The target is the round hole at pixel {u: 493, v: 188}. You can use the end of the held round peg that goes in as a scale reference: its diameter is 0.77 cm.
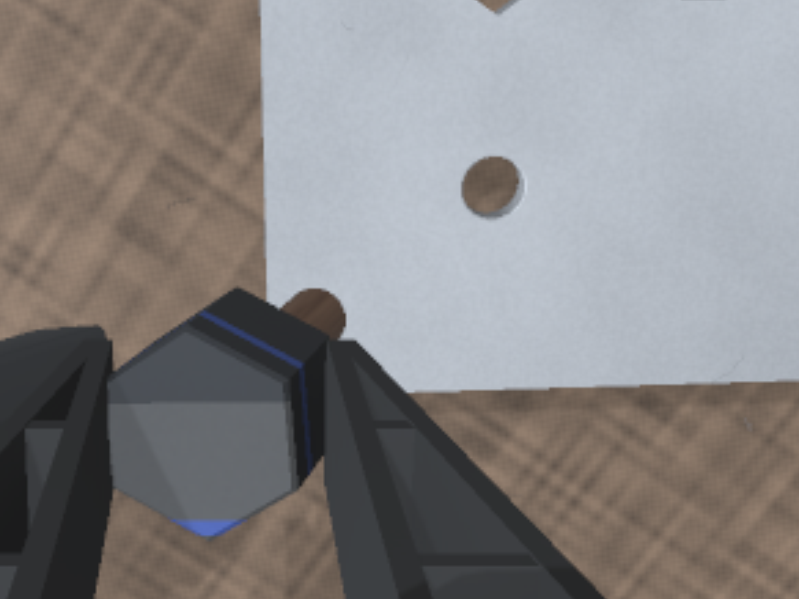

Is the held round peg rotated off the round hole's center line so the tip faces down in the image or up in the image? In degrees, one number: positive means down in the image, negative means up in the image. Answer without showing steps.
0

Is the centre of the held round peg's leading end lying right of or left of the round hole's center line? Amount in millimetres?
left, 27.1 mm

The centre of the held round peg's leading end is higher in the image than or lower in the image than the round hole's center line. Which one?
lower

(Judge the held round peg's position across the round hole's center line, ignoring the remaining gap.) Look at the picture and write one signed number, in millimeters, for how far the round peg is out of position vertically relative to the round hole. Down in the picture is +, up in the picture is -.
+10.8 mm

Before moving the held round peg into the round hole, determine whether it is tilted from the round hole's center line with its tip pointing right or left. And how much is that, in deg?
right, 17 degrees
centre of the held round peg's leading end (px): (315, 318)
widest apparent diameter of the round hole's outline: 64 px
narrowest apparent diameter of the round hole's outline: 60 px
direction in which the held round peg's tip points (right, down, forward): [0.30, -0.30, 0.91]
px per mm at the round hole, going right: 7.0
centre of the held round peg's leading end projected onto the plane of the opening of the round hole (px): (301, 262)
